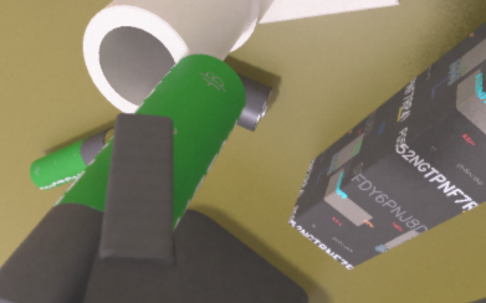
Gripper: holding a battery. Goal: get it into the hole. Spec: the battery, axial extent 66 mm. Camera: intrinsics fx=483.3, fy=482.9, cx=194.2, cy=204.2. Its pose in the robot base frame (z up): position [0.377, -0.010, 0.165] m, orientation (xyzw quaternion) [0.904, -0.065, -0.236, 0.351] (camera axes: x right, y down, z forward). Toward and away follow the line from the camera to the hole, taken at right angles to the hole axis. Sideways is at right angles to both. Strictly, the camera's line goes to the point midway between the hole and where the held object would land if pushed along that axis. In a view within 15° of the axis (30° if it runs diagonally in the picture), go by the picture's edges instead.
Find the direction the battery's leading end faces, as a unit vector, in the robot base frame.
[0.00, 0.00, -1.00]
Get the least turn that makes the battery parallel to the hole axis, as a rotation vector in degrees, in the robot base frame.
[0, 0, 0]
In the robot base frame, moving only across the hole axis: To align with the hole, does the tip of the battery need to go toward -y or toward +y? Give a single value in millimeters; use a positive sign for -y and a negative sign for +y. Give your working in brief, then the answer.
Move to the right ≈ -14.8 mm, along [0.60, -0.80, 0.00]
Move away from the viewer ≈ 8.3 mm, along [-0.80, -0.60, 0.00]
y: -14.8 × -0.8 + 8.3 × -0.6 = 6.9 mm
Answer: -6.9
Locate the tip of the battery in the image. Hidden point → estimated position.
x=206, y=92
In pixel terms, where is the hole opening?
x=138, y=69
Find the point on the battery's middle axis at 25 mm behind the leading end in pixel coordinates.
x=157, y=160
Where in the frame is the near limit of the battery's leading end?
x=231, y=66
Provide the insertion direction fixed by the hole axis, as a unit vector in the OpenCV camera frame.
[0.38, -0.66, 0.64]
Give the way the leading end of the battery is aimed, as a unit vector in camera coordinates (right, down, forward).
[0.38, -0.66, 0.64]
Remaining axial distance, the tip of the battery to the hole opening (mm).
0.2 mm
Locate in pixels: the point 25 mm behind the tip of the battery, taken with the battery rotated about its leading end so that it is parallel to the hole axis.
x=158, y=161
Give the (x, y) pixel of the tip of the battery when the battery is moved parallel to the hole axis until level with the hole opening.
x=207, y=91
